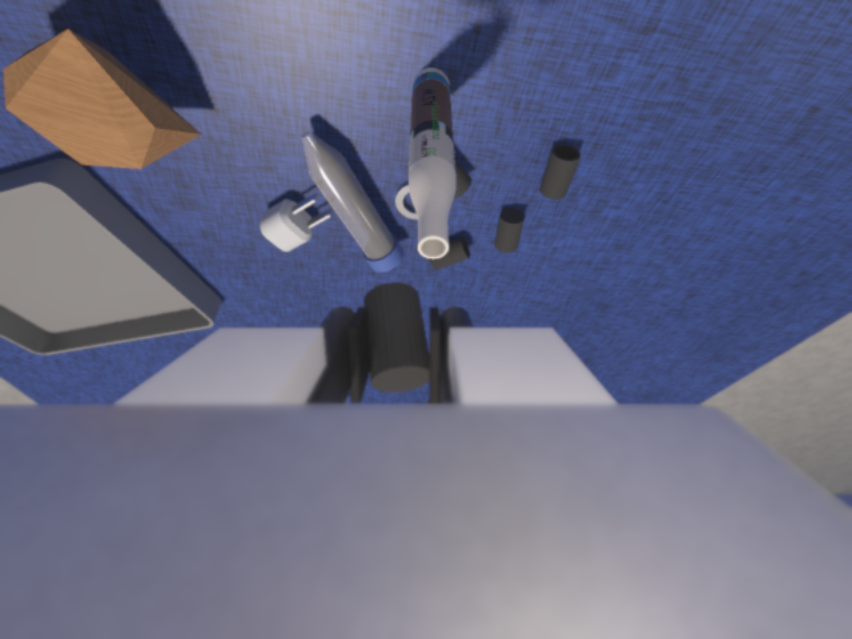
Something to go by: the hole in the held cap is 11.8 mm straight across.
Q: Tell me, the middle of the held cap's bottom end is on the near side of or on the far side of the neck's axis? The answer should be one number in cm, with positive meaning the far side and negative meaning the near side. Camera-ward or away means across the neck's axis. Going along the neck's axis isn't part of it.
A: -0.6

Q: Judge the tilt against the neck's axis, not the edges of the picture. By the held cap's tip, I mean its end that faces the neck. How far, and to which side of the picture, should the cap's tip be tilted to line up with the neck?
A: 9° to the right

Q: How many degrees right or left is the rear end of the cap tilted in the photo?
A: 9° right.

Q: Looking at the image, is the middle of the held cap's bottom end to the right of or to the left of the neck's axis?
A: left

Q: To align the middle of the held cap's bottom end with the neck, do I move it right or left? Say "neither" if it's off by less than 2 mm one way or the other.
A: right

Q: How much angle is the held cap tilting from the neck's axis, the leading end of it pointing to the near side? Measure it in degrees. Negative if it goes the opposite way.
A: 4

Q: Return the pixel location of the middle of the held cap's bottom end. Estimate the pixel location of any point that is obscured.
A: (391, 299)

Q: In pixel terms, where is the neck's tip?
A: (433, 248)

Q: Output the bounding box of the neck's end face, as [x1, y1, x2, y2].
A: [417, 236, 448, 258]

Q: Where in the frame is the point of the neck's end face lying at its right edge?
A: (448, 248)

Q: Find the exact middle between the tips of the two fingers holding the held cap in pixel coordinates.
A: (399, 339)

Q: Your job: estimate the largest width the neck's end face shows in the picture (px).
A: 31 px

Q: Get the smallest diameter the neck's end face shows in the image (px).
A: 22 px

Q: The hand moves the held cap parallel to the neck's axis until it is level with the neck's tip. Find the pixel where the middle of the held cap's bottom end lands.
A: (395, 232)

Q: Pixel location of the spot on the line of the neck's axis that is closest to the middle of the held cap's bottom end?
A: (434, 314)

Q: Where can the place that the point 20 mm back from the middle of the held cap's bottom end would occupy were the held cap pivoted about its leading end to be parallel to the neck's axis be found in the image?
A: (387, 361)

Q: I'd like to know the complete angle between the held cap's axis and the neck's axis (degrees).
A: 9 degrees
